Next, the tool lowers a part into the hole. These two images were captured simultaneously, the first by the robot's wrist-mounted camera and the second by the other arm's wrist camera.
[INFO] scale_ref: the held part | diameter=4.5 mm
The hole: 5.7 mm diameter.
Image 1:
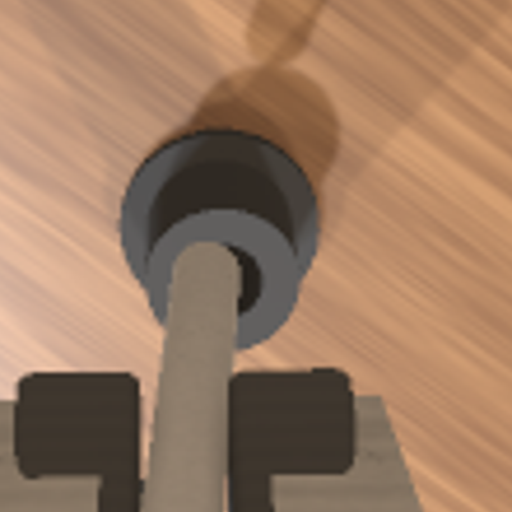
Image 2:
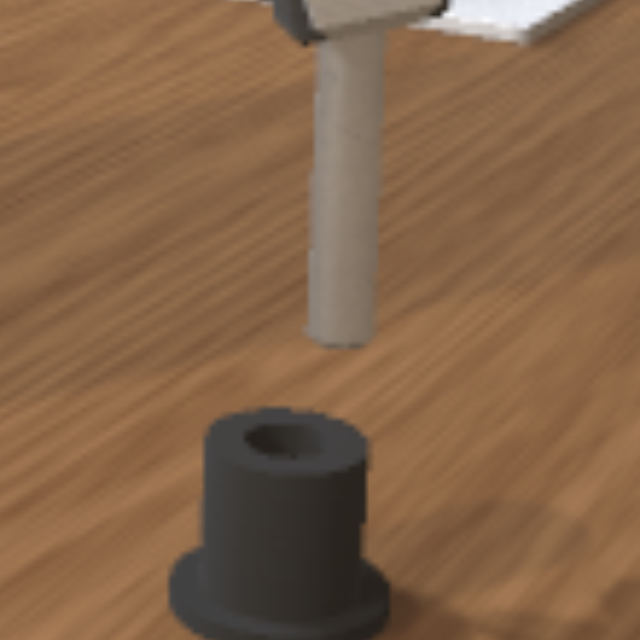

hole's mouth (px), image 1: (222, 282)
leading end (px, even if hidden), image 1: (206, 269)
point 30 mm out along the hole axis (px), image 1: (233, 479)
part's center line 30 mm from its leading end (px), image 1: (186, 475)
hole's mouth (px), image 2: (287, 440)
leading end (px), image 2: (340, 342)
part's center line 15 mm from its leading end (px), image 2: (348, 124)
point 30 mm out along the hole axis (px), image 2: (309, 5)
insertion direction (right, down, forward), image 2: [-0.04, 0.99, 0.14]
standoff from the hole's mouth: 6.4 mm
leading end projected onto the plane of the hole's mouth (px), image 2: (335, 431)
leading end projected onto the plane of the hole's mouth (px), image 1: (205, 234)
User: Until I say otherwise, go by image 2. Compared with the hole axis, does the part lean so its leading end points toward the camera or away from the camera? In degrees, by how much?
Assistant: toward, 3°
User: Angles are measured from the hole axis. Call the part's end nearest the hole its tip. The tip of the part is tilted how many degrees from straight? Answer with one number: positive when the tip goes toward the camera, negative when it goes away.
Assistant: +3°
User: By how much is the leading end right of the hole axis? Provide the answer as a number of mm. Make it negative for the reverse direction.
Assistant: 3.2
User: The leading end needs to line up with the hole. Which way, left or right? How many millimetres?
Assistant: left, 3.2 mm
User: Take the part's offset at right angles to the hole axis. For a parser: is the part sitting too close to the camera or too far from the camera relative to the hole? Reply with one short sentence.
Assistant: It is too far from the camera.
